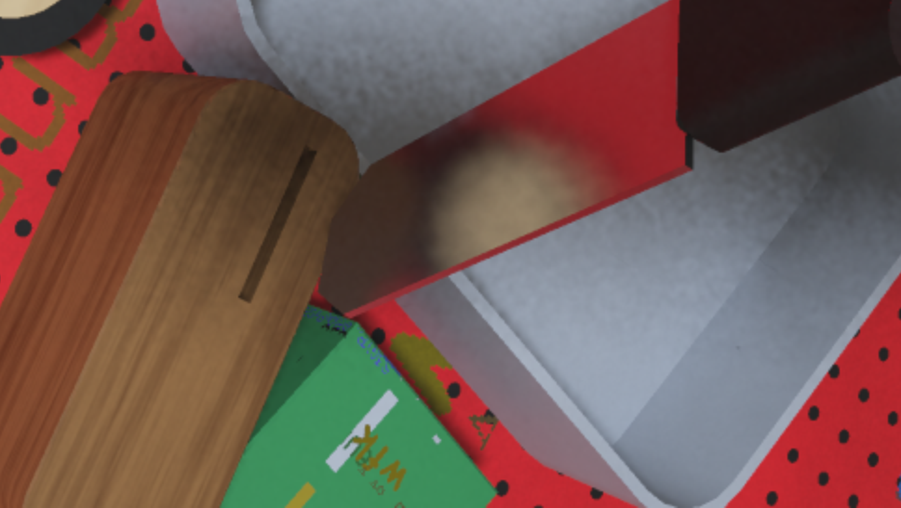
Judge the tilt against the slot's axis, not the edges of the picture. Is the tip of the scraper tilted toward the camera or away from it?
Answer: toward
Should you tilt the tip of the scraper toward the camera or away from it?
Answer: away
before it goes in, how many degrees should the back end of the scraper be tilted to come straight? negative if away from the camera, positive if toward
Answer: +3°
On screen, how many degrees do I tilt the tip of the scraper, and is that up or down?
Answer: 28°, up
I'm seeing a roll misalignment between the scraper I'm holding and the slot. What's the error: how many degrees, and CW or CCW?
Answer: 3° CW
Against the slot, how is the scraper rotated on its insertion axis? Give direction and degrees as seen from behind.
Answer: Clockwise 3°
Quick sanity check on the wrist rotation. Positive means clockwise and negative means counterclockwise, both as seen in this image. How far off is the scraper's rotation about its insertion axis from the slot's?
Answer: 3°
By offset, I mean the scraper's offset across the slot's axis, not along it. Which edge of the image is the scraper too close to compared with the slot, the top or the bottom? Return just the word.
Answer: bottom
